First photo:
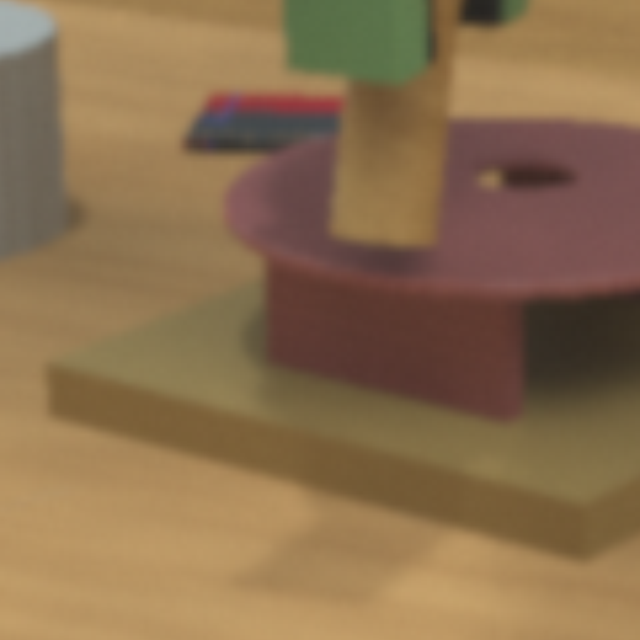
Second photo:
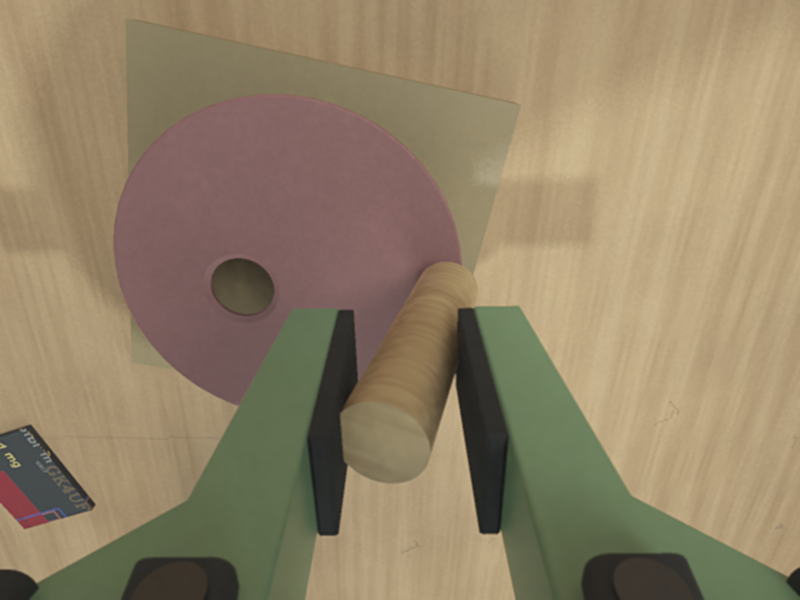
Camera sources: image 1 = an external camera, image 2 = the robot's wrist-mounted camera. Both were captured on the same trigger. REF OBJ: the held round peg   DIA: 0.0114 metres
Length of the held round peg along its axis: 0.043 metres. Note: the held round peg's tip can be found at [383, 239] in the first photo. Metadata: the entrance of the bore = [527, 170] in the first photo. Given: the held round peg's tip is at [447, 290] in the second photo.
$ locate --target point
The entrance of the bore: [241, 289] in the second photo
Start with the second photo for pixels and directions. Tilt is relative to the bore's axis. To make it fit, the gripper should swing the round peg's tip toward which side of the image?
Left

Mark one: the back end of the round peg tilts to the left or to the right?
left

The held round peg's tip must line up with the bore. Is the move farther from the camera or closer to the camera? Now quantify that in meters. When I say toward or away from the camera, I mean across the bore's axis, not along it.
Farther, 0.0115 m

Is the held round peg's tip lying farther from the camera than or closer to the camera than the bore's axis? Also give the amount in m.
Closer, 0.0115 m
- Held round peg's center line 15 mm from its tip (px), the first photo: [396, 100]
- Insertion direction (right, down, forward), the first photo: [-0.01, 0.92, 0.38]
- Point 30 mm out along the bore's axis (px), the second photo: [181, 377]
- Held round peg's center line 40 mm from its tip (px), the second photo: [388, 425]
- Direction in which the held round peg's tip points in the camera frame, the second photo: [0.25, -0.41, 0.88]
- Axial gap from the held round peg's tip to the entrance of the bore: 0.0030 m
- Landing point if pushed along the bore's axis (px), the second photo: [446, 284]
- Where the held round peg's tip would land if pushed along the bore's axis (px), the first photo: [383, 265]

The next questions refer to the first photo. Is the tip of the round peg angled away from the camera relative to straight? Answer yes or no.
no

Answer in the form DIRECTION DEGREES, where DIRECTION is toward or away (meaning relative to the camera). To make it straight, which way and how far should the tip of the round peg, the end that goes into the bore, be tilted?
away 13
